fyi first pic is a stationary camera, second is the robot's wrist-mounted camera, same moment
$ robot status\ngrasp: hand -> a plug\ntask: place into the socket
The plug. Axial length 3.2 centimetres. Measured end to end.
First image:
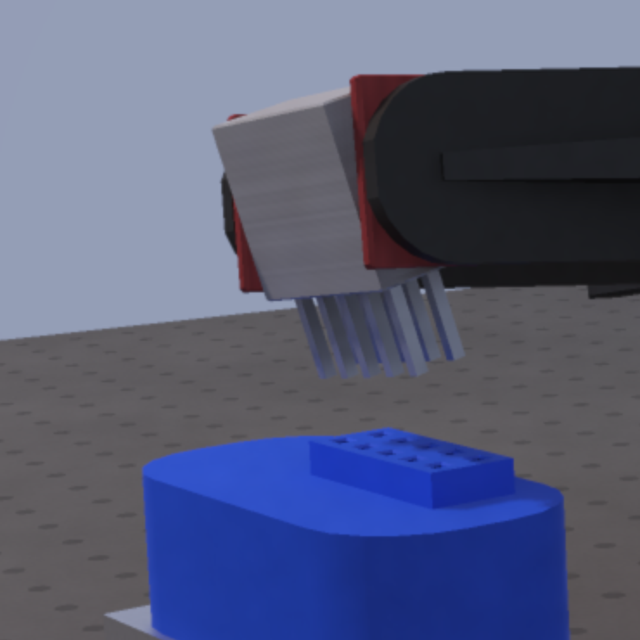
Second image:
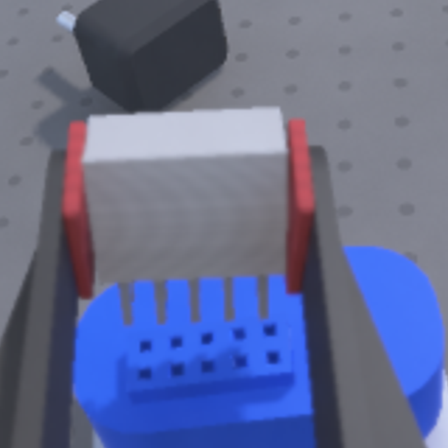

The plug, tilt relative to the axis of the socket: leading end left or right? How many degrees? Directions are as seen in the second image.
Left, 10°
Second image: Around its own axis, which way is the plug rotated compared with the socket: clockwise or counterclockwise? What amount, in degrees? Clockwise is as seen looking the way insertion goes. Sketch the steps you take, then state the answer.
Across its leading end, its midline runs from (124, 310) to (267, 304)
Matched to the socket, that would run from (124, 310) to (267, 304)
So it's rolled about 0°
Answer: 0°
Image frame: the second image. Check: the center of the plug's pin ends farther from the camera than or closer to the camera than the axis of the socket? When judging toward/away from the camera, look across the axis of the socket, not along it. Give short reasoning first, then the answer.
The second image: leading end at (195, 307), socket at (207, 351)
The first image: leading end at (390, 367), socket at (408, 449)
Let g be the gap along the axis, d the offset away from the second image's camera, and s the offset to the right in the second image
s ≈ 0.3 mm
In the second image it looks 6.8 mm out along the axis: 0.55 g + 0.84 d = 6.8
In the first image it looks 9.3 mm out along the axis: 0.98 g - 0.14 d + 0.14 s = 9.3
Solving: g = 9.7 mm, d = 1.7 mm
Answer: Farther
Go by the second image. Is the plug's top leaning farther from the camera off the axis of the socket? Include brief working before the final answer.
If it were straight, the plug would be seen about 36° from end-on
It's seen about 47° from end-on
Its top leans 47 - 36 = 11° farther from the camera, so its leading end points closer to the camera
Answer: Yes
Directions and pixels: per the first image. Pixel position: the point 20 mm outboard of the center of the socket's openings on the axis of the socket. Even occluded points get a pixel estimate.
(399, 275)
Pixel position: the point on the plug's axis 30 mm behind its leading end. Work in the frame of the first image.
(310, 114)
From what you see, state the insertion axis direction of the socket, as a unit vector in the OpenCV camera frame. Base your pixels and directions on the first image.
[0.05, 0.99, 0.11]
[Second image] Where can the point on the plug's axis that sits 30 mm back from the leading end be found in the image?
(184, 142)
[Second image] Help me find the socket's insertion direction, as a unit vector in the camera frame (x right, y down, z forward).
[0.18, 0.65, 0.74]
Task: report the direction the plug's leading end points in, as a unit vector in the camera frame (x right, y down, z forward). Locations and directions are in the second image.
[0.05, 0.81, 0.59]
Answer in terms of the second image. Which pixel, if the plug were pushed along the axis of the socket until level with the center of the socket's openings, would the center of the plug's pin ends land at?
(206, 341)
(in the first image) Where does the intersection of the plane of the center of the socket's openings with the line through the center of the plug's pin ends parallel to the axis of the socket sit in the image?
(395, 451)
